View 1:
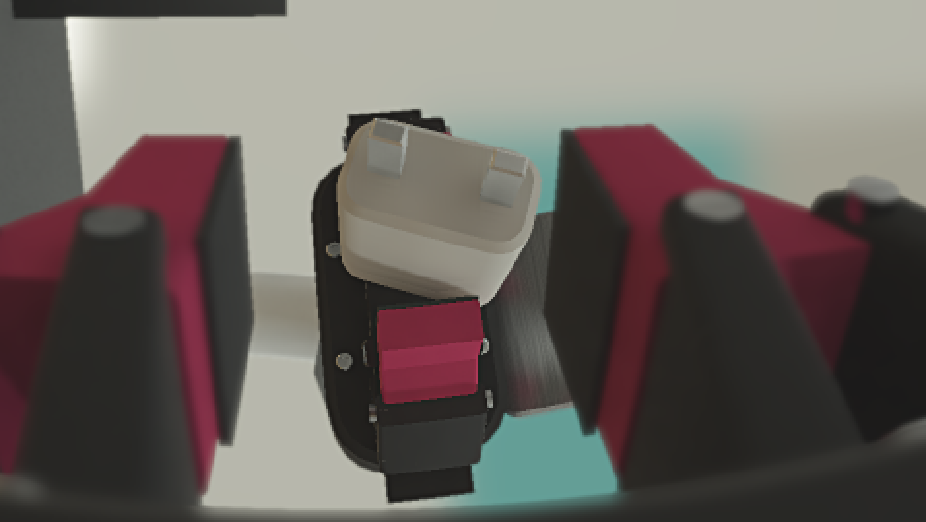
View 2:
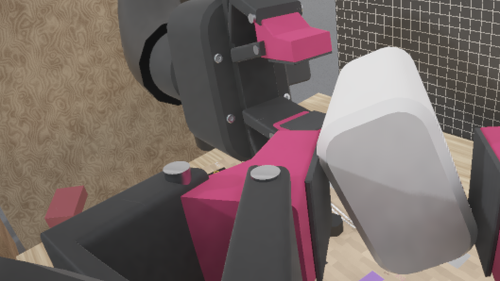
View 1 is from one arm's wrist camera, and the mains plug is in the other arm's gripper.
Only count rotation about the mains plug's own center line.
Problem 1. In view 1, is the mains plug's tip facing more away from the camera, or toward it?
toward

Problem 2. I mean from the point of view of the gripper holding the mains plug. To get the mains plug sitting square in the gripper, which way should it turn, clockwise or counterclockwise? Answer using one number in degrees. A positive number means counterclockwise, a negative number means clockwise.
-22
